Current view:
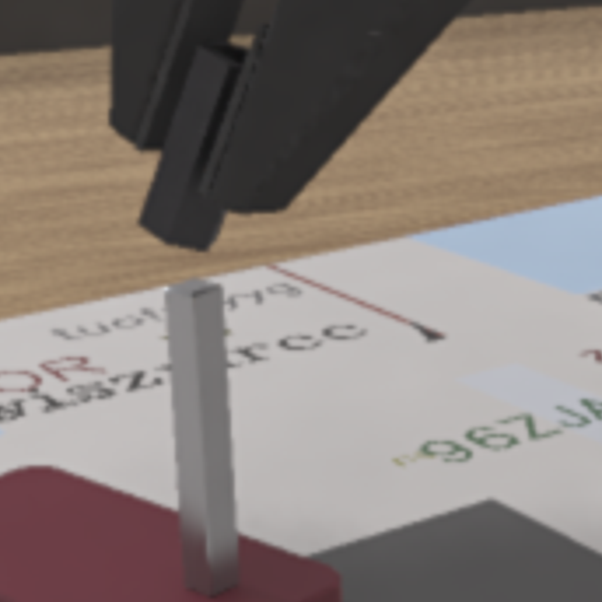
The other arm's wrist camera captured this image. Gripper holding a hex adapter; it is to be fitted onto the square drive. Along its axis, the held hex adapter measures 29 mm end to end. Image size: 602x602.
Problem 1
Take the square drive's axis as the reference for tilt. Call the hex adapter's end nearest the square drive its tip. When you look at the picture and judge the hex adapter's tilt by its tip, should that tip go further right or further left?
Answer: The tip should go further right.
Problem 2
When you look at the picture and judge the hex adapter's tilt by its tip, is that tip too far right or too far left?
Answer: The tip is too far left.
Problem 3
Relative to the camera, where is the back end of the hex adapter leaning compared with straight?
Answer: Toward the camera
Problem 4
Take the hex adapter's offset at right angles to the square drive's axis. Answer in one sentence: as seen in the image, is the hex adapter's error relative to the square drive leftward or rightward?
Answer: Its error is leftward.
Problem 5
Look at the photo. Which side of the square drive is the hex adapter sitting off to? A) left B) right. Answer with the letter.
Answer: A
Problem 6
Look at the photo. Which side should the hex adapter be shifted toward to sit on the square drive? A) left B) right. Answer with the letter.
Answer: B
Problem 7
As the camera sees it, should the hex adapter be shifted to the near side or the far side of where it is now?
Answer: the near side
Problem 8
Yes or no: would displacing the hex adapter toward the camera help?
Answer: Yes
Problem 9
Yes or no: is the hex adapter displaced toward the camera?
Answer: No
